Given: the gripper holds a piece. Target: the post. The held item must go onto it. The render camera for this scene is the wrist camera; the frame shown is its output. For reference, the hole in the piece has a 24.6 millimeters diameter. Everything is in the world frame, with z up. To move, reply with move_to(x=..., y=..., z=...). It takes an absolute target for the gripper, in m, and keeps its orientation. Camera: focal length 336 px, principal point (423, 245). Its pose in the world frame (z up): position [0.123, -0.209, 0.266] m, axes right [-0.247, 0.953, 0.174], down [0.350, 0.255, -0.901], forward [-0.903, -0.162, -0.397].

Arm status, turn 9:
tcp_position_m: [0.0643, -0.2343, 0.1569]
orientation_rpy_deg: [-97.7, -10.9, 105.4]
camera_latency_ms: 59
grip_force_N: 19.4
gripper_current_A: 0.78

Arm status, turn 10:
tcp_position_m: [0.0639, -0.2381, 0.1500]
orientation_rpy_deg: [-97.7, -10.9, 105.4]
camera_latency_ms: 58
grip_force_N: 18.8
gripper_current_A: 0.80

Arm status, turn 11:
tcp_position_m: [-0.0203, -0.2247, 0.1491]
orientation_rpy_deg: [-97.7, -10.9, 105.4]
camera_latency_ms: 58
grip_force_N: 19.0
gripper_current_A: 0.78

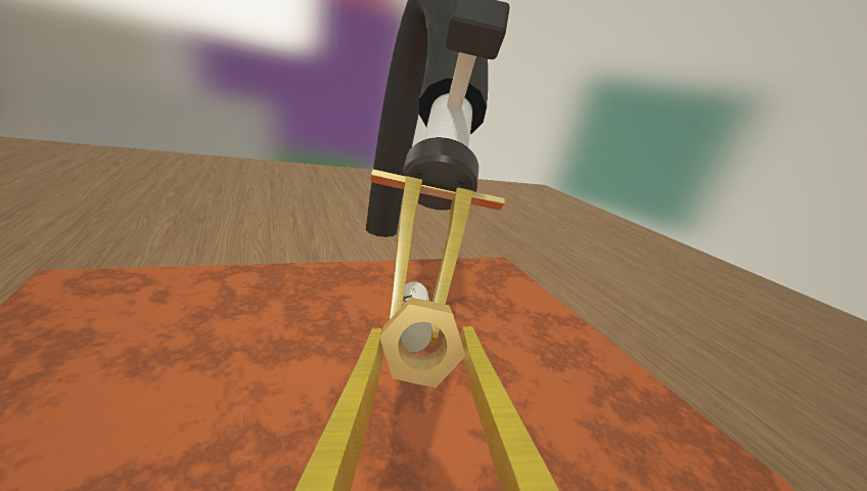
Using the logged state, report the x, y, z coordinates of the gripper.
[-0.0203, -0.2247, 0.1491]

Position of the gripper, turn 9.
[0.0643, -0.2343, 0.1569]
